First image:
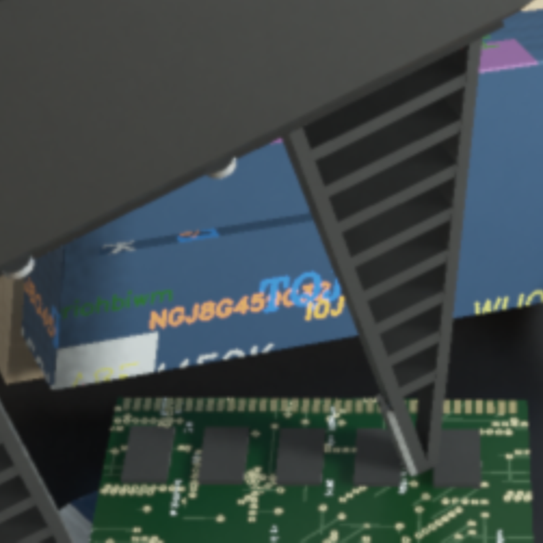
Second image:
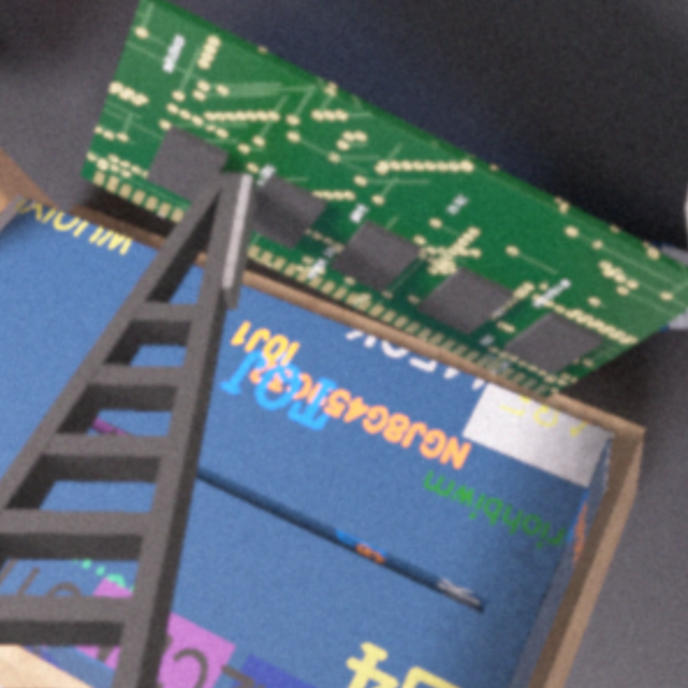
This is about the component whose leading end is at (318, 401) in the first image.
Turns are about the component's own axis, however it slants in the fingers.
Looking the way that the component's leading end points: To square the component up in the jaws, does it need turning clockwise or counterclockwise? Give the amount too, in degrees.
Counterclockwise, 16°
